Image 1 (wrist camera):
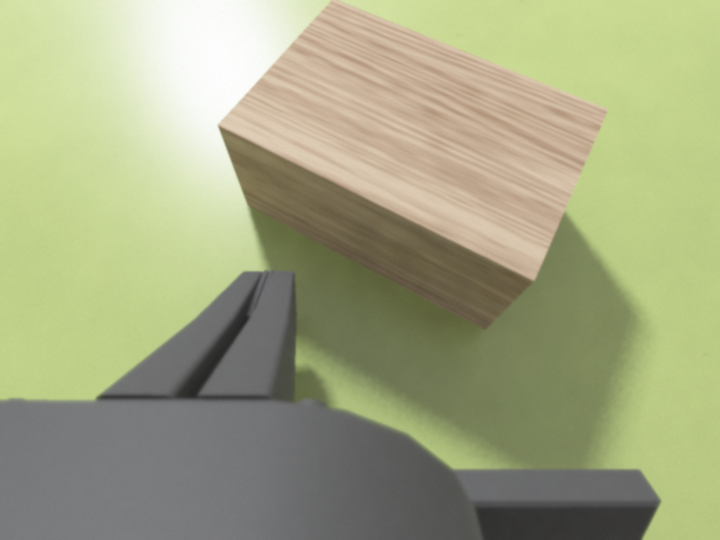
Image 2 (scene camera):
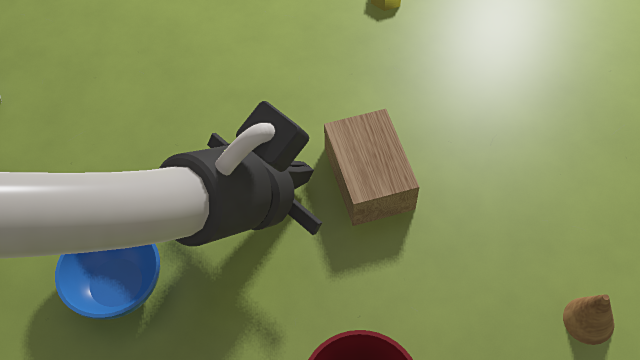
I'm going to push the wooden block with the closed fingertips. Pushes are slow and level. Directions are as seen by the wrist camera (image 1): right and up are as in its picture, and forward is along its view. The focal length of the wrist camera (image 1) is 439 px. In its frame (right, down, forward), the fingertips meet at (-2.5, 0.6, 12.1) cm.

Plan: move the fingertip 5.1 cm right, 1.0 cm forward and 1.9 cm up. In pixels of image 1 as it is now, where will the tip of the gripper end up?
(447, 227)

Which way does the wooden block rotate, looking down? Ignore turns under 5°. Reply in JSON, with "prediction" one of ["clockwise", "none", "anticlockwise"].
{"prediction": "anticlockwise"}

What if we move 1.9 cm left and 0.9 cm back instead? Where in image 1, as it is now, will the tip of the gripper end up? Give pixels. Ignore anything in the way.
(189, 293)

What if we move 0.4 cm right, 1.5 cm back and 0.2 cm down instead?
(276, 302)
